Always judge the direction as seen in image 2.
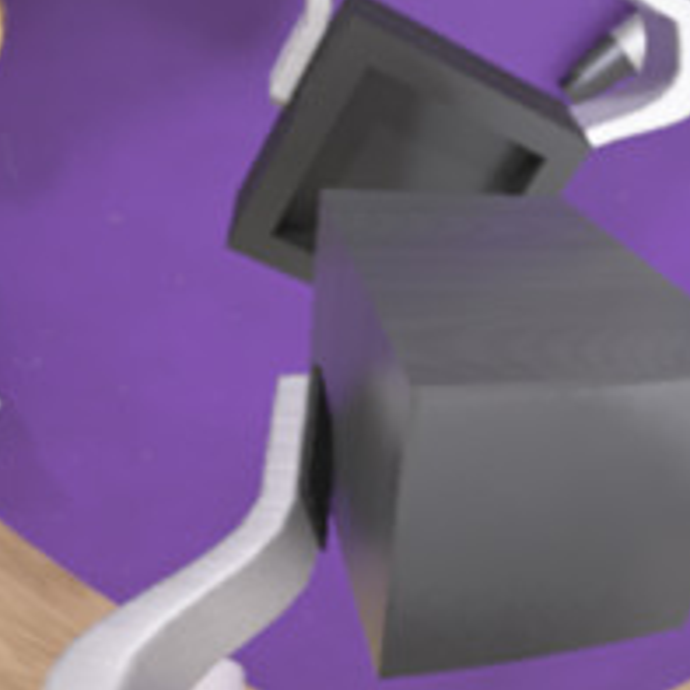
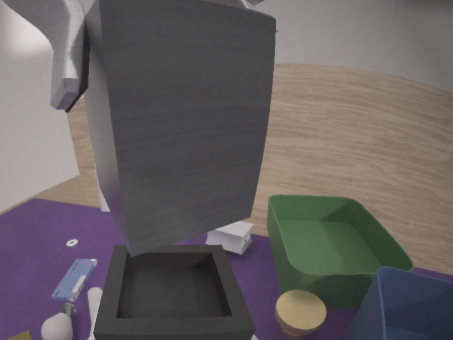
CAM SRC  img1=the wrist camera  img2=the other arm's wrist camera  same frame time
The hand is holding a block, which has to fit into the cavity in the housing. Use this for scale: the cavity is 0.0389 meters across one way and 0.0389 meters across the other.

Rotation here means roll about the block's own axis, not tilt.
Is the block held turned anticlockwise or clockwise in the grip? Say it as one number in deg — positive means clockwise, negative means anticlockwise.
+7
